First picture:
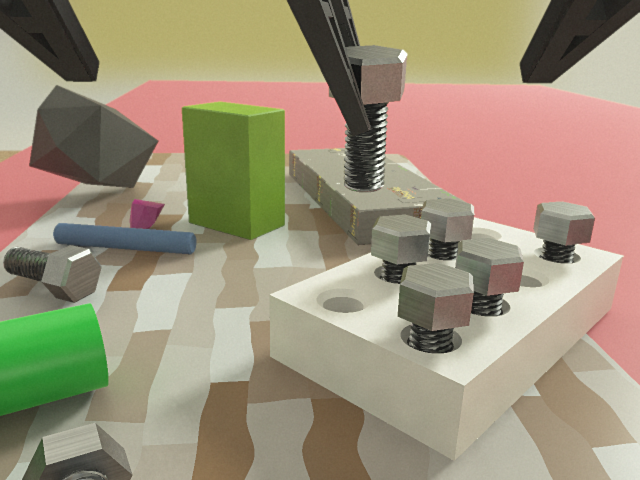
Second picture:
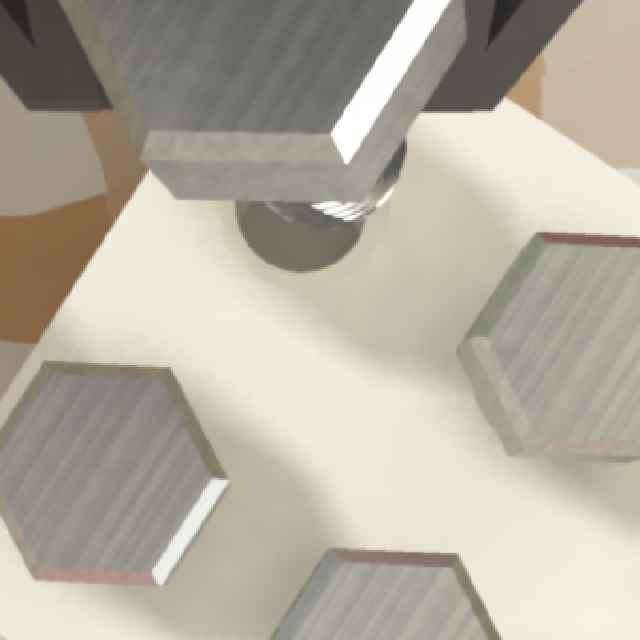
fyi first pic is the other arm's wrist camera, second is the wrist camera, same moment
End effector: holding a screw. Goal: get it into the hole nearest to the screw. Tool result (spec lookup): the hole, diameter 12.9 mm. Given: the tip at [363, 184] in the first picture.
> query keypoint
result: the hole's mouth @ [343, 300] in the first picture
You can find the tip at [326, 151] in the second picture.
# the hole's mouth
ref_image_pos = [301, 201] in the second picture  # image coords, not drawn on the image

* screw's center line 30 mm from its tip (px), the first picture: [367, 79]
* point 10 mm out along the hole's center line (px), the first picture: [344, 270]
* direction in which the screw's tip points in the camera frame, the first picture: [0.00, 0.87, 0.50]
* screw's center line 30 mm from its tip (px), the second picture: [267, 16]
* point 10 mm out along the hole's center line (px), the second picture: [304, 177]
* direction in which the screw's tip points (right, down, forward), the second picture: [0.13, -0.02, 0.99]
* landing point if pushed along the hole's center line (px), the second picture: [311, 248]
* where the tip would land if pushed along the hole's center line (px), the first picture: [357, 300]
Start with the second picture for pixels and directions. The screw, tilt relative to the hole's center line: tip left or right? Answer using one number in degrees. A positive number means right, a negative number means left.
8
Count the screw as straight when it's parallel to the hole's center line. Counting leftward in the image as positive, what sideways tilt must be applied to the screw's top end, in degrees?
-8°
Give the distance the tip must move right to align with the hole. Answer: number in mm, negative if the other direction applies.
-1
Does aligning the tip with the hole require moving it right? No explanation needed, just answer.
no
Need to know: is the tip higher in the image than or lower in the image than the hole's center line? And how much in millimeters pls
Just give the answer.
lower, 4 mm
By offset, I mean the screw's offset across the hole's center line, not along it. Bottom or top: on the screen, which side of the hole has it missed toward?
bottom
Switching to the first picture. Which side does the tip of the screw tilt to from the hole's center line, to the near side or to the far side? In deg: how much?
far side, 8 degrees
